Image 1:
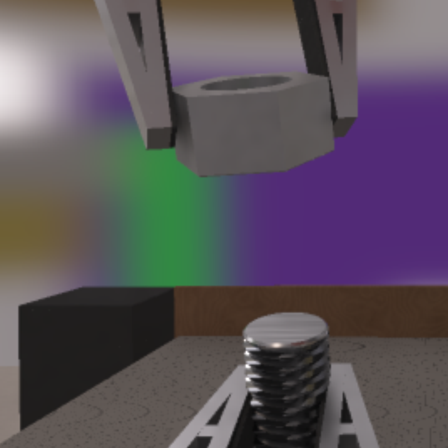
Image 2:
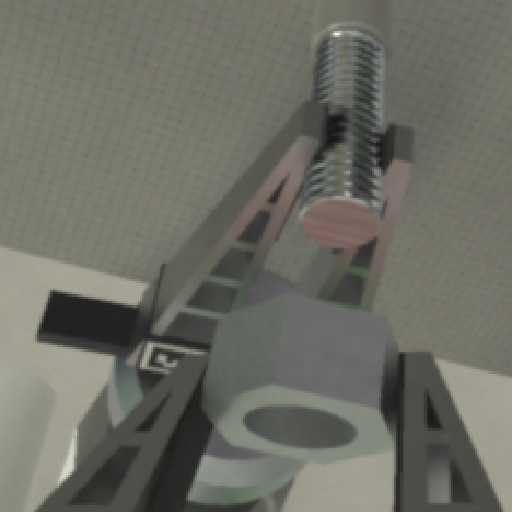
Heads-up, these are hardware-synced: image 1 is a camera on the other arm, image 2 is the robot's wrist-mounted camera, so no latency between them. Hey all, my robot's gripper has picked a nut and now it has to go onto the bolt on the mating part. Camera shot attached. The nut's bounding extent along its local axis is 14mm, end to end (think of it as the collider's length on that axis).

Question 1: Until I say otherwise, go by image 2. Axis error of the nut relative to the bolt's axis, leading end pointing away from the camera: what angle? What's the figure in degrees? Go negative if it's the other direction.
-5.5

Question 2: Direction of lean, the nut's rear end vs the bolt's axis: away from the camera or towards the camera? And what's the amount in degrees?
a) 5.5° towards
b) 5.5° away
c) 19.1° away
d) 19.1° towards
b

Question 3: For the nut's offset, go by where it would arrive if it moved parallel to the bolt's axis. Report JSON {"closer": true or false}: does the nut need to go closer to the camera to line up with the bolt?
{"closer": false}

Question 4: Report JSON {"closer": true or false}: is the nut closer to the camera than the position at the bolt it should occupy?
{"closer": true}

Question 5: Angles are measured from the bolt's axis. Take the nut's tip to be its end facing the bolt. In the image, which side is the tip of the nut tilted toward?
Right
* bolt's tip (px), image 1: (285, 327)
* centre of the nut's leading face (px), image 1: (255, 156)
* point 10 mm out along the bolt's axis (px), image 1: (283, 274)
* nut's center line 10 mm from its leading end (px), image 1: (249, 102)
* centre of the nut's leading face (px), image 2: (314, 339)
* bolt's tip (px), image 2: (340, 224)
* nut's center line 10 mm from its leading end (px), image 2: (303, 403)
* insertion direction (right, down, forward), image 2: [0.01, -0.70, 0.71]
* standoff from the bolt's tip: 30.1 mm
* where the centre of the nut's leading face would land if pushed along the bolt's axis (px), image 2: (326, 188)
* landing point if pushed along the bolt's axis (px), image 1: (264, 309)
